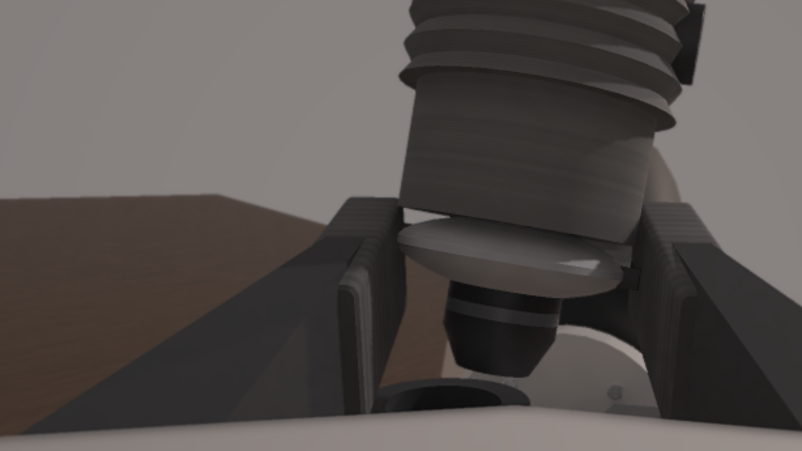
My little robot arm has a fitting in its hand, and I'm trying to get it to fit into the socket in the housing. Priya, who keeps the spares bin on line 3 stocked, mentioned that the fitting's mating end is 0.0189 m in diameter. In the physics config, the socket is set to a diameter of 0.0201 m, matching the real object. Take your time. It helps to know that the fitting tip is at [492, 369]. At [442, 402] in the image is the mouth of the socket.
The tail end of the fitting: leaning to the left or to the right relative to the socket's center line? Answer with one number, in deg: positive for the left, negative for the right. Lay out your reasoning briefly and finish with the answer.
Tip at [492, 369]
50 mm back along its center line: [543, 67]
If it were straight, that would be at [490, 57]
The difference has a component of 55.2 px to the right
At about 6.28 px/mm, that's 55.2 / 6.28 = 8.8 mm
Its tail end leans asin(8.8 / 50) = 10° that way, so its tip points to the left
=> -10
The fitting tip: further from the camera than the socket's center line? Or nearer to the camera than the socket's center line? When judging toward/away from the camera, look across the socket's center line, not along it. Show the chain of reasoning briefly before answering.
Tip at [492, 369], socket at [442, 402]
Gap along the axis ≈ 6.5 mm
Pushed straight in, it lands at [493, 406]
Its miss has a component of 4.5 px nearer to the camera
Scale that way ≈ 1.87 px/mm
Offset = 4.5 / 1.87 = 2.4 mm
=> nearer
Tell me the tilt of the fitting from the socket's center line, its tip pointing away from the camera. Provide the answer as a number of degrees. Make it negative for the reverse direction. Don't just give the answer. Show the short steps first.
If it were straight, the fitting would be seen about 74° from end-on
It's seen about 81° from end-on
Its tail end leans 81 - 74 = 7° further from the camera, so its tip points nearer to the camera
=> -7
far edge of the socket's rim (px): [443, 385]
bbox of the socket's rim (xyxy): [382, 385, 501, 422]
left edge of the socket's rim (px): [383, 404]
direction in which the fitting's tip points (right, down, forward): [-0.17, 0.98, 0.06]
